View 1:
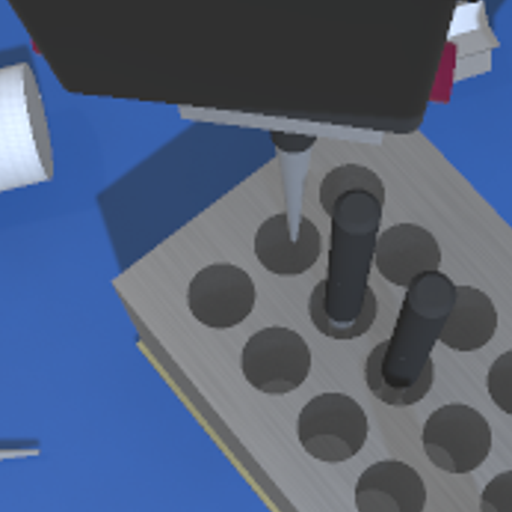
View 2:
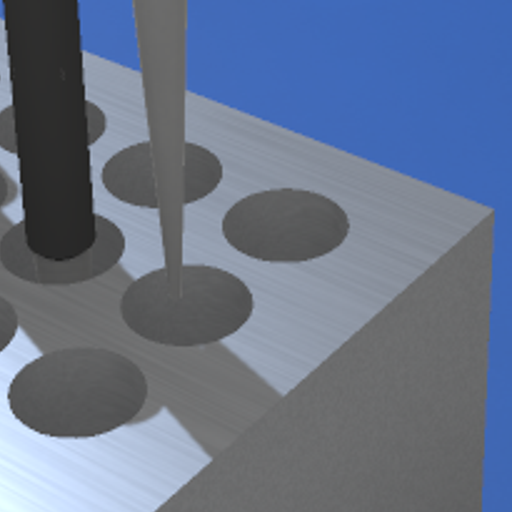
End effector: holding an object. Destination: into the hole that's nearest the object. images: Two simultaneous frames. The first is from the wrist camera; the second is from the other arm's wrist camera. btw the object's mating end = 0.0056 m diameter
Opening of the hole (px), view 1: [287, 243]
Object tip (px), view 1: [293, 238]
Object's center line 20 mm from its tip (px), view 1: [293, 192]
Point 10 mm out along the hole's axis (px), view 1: [287, 222]
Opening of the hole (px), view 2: [186, 304]
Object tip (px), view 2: [175, 296]
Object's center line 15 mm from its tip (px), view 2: [168, 156]
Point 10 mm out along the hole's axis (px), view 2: [182, 212]
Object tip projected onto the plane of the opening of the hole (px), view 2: [176, 308]
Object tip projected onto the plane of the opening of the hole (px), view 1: [293, 241]
